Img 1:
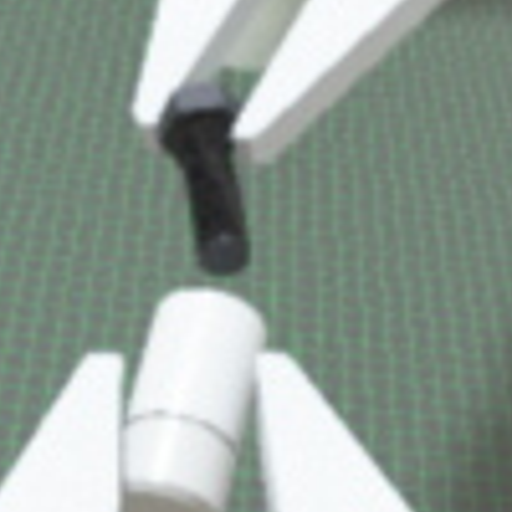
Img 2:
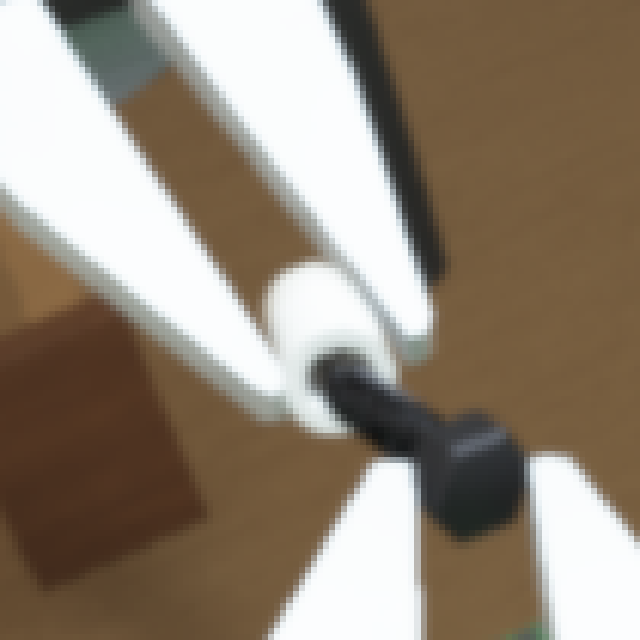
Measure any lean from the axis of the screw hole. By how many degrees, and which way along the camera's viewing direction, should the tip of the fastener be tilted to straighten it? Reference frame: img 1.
8° away from the camera

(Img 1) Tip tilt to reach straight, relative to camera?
8° away from the camera.

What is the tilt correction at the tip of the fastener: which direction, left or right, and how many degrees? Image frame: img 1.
Left, 18°

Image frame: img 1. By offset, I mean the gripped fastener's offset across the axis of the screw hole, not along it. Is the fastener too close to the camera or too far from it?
Too close
